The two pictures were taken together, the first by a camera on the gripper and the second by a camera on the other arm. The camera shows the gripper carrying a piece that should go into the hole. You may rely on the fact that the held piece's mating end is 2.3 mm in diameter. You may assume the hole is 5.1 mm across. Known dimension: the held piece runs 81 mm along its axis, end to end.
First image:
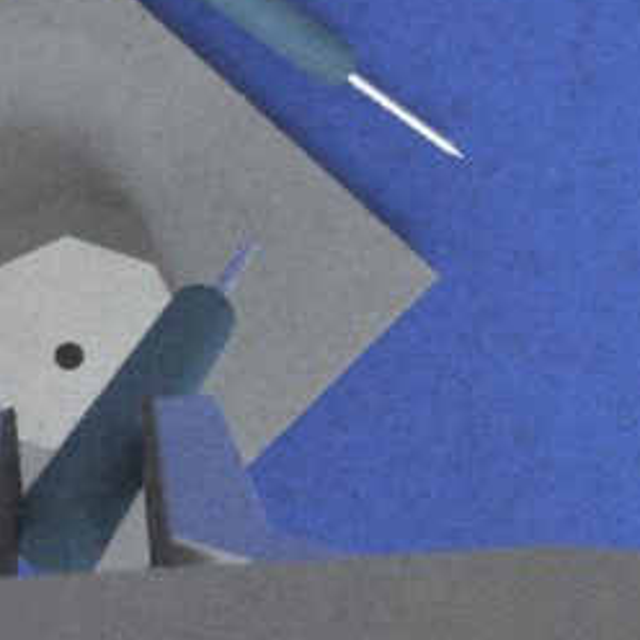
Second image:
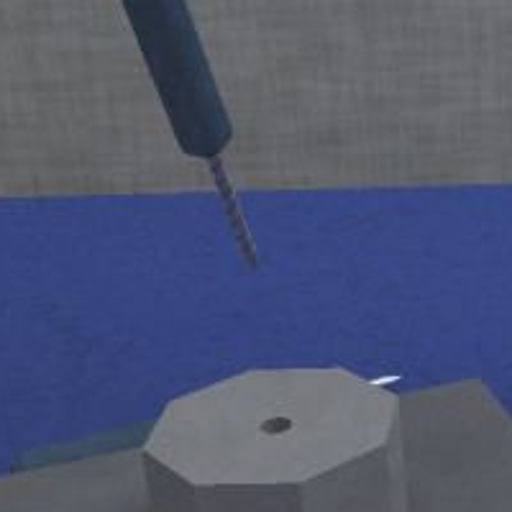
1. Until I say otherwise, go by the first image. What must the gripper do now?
Tilt the piece's rear end 22° to the right, pivoting on its tip. Shift the piece 32.7 mm to the left and 19.1 mm away from the viewer. Then push it straight in.

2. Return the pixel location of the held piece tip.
[254, 237]

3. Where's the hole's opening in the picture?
[69, 356]

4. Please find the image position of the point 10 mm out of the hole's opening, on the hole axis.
[68, 382]

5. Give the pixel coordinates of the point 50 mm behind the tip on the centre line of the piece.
[153, 388]

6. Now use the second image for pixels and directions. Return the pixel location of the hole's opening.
[275, 425]

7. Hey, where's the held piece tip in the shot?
[257, 271]

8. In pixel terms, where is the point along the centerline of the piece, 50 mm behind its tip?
[167, 37]

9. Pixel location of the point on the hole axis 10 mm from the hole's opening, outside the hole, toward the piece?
[269, 366]

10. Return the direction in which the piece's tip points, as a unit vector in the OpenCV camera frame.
[0.19, 0.78, 0.60]

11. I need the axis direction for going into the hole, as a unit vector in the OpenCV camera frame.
[0.07, 0.96, 0.29]

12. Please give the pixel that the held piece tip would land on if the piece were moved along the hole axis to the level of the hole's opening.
[263, 329]

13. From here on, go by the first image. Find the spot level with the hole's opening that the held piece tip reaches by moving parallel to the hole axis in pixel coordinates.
[244, 216]

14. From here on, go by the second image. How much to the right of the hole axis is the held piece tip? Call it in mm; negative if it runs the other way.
-0.1
